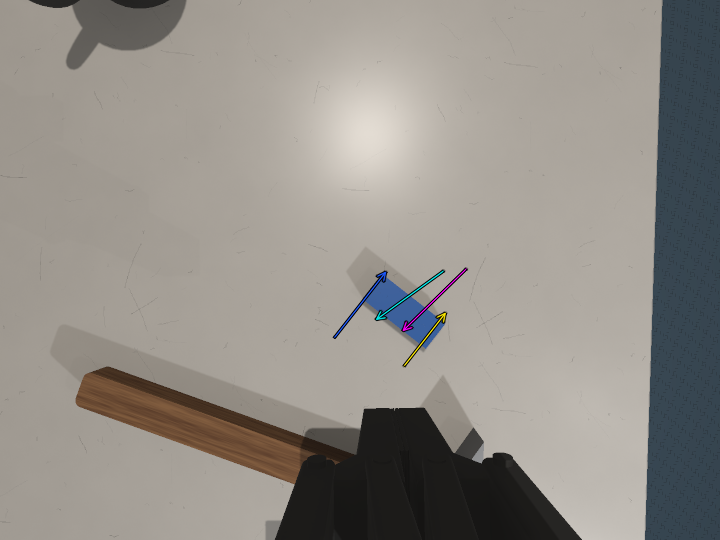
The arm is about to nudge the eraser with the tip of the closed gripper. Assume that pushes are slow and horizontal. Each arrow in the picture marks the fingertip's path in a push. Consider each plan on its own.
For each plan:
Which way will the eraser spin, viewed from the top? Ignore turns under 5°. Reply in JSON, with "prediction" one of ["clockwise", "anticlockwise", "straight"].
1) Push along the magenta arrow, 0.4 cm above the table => {"prediction": "clockwise"}
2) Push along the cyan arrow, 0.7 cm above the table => {"prediction": "anticlockwise"}
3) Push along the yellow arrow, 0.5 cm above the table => {"prediction": "anticlockwise"}
